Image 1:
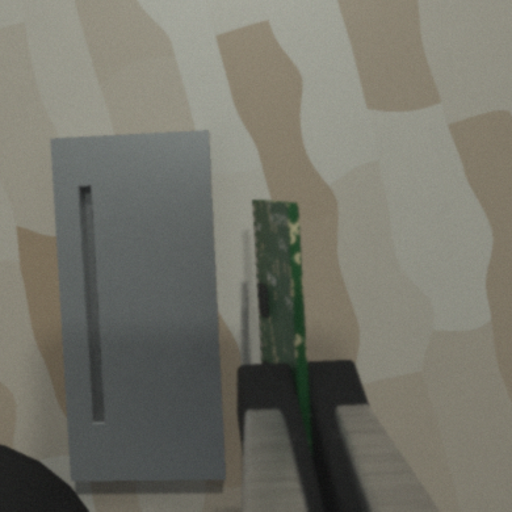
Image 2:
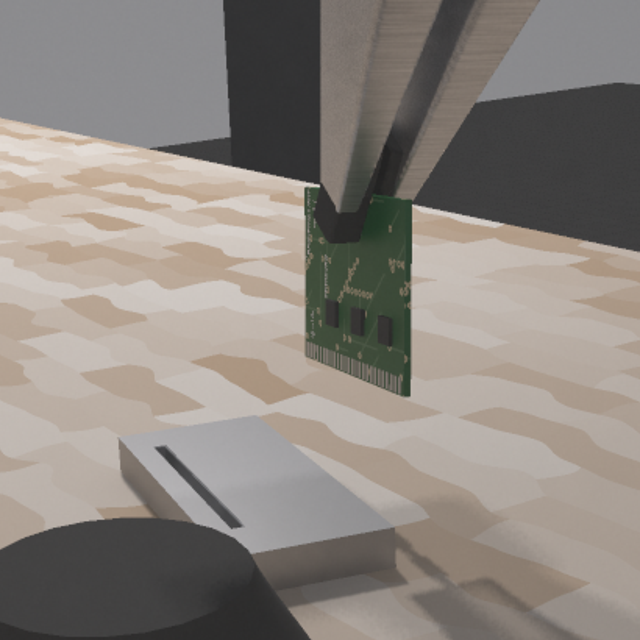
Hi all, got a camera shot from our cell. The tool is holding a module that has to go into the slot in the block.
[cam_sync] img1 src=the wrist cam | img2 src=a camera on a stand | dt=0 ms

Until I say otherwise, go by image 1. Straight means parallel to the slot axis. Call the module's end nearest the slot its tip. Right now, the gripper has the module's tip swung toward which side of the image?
Left
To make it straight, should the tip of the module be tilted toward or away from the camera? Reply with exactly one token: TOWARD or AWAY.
TOWARD
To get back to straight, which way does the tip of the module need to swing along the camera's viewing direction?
Toward the camera
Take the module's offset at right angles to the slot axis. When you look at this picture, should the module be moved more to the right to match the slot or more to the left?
left
